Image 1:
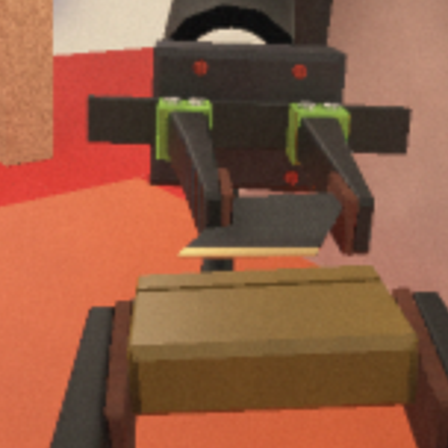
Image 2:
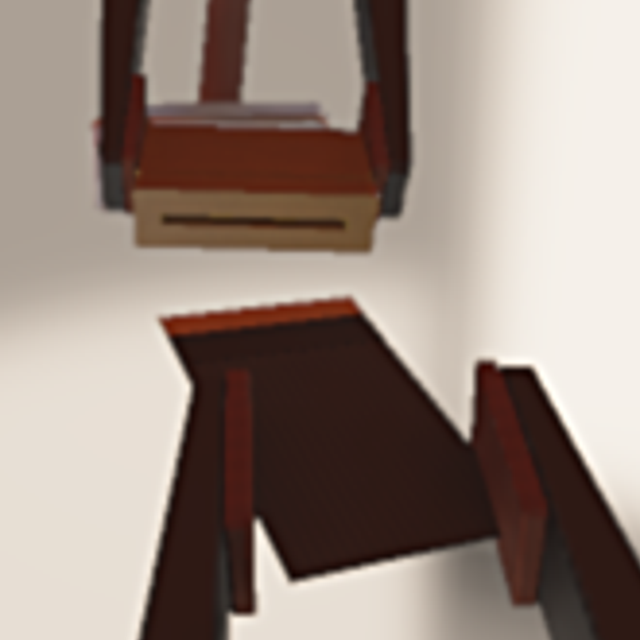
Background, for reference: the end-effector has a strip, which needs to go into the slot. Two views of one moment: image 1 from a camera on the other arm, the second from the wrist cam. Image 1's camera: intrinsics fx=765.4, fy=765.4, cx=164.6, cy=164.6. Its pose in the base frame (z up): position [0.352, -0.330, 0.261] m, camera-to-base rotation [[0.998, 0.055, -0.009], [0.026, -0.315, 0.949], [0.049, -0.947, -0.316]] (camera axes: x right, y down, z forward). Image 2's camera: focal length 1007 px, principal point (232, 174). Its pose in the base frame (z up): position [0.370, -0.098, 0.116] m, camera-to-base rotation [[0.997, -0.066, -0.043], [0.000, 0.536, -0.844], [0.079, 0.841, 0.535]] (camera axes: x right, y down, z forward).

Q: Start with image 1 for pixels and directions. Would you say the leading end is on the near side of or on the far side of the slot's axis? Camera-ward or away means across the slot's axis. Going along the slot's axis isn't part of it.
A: Far side
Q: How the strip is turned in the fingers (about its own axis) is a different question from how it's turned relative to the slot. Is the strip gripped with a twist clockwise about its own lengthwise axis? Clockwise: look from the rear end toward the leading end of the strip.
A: Yes
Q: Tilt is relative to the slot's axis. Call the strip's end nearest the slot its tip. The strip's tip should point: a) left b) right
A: b
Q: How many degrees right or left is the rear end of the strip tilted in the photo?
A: 20° right.
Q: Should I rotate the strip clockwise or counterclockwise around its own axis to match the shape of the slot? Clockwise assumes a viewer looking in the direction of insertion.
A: Counterclockwise
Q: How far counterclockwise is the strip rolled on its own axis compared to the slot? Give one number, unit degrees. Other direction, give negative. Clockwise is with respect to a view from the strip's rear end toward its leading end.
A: -5
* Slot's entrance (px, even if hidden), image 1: (255, 300)
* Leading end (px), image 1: (244, 255)
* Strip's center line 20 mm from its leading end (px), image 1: (270, 223)
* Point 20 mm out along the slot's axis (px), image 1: (245, 253)
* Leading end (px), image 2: (257, 307)
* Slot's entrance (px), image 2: (254, 222)
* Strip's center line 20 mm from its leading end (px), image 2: (322, 406)
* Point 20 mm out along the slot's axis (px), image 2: (256, 301)
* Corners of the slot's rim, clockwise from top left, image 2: (162, 215), (347, 221), (346, 229), (162, 223)
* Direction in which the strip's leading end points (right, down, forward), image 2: [-0.34, -0.45, 0.83]
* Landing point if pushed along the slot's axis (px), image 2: (254, 209)
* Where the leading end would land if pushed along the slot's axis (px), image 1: (256, 313)
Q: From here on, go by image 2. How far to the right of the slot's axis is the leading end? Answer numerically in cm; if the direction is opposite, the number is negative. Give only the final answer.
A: 0.0
